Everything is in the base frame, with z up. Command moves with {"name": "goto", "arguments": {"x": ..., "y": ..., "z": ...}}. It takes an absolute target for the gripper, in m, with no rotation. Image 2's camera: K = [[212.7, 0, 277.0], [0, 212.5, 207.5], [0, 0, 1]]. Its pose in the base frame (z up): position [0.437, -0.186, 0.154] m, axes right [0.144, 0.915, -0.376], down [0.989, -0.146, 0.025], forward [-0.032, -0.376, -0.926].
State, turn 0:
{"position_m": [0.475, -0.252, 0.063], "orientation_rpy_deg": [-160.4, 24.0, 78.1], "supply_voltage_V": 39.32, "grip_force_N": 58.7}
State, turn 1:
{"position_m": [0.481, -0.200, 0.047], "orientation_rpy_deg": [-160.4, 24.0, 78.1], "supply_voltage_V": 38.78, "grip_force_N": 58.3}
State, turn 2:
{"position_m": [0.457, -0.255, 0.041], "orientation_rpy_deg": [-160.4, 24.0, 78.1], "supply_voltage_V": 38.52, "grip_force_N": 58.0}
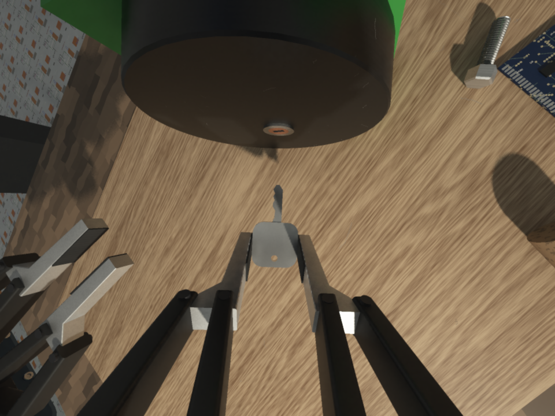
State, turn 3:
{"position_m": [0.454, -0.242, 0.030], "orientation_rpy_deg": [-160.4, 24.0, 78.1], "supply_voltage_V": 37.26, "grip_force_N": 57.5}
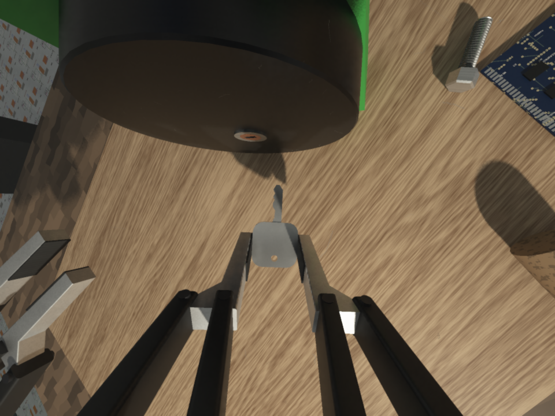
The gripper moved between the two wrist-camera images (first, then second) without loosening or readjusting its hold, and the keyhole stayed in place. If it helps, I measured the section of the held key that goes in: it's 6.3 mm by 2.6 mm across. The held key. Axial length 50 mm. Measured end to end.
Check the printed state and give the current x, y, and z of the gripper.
[0.454, -0.242, 0.030]

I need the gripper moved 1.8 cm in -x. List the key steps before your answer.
Now at [0.454, -0.242, 0.030]
Move by [-0.018, 0.000, 0.000]
x: 0.454 - 0.018 = 0.436
y: -0.242 + 0.000 = -0.242
z: 0.030 + 0.000 = 0.030
So: {"name": "goto", "arguments": {"x": 0.436, "y": -0.242, "z": 0.030}}

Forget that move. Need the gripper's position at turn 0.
[0.475, -0.252, 0.063]
